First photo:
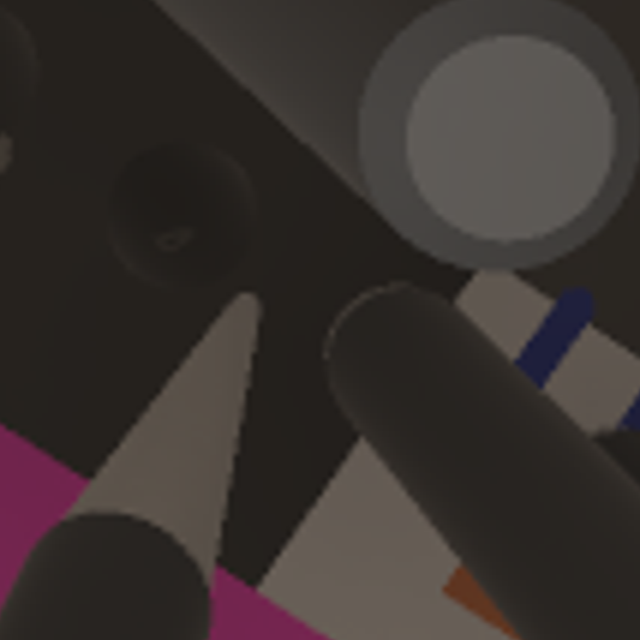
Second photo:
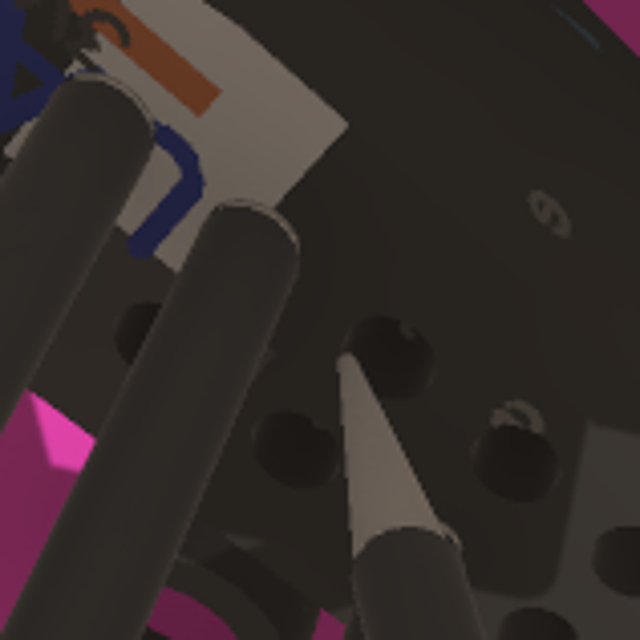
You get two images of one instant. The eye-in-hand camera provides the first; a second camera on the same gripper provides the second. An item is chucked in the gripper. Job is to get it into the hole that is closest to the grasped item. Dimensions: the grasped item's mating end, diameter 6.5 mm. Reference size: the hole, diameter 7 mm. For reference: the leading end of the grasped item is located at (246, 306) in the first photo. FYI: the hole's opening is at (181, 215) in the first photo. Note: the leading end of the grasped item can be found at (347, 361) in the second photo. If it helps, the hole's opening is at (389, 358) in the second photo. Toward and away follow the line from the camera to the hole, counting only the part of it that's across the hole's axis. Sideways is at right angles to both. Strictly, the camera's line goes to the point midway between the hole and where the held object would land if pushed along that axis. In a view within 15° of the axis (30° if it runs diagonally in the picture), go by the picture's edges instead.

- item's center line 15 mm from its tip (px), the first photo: (186, 441)
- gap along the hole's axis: 0.006 m
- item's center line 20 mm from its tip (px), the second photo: (386, 500)
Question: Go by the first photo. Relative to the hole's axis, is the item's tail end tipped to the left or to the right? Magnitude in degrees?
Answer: 19° left
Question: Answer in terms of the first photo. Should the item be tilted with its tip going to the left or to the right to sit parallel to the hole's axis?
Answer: left
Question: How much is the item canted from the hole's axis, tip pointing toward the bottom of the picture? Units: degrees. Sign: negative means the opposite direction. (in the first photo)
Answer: -9
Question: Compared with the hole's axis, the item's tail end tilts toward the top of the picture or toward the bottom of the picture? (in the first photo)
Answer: down
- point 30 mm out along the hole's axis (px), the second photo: (298, 606)
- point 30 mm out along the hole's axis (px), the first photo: (307, 379)
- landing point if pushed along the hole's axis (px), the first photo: (224, 277)
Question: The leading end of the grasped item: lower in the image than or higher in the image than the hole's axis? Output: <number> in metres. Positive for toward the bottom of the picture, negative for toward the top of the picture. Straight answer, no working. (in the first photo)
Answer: 0.003
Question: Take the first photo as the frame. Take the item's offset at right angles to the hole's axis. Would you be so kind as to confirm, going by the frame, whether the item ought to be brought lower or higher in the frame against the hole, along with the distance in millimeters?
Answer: Higher, 3 mm
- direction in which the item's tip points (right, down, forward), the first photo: [0.32, -0.24, 0.92]
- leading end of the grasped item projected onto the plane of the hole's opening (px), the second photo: (364, 318)
